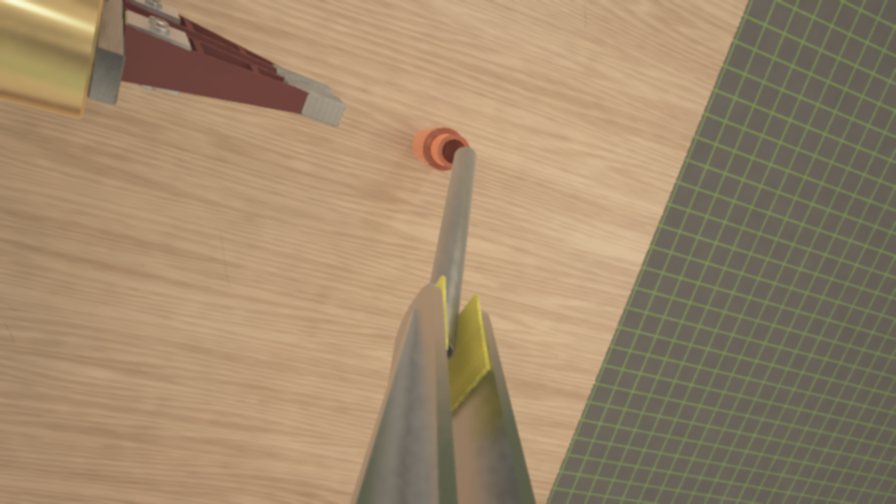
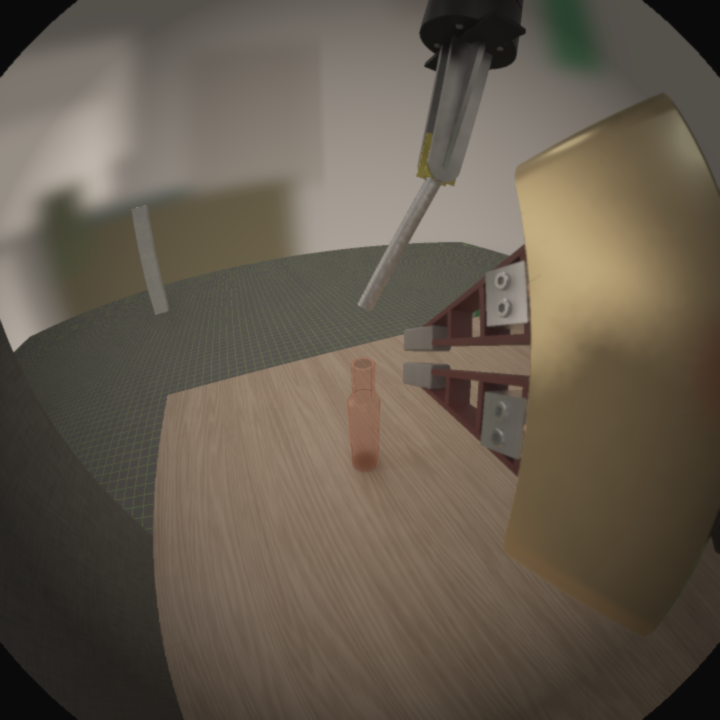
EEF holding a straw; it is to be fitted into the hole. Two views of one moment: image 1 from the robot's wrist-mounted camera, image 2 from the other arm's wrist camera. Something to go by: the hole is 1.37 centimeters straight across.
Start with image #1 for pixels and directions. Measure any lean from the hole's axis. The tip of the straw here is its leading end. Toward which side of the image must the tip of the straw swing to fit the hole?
Left
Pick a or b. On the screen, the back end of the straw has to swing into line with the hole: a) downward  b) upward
b
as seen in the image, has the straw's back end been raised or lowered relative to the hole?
it's been lowered.
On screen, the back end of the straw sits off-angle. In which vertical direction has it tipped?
Down
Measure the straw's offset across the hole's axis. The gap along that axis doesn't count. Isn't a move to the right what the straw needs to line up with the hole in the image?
Yes
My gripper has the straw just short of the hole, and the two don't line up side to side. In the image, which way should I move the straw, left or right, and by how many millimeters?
Right, 2.3 mm
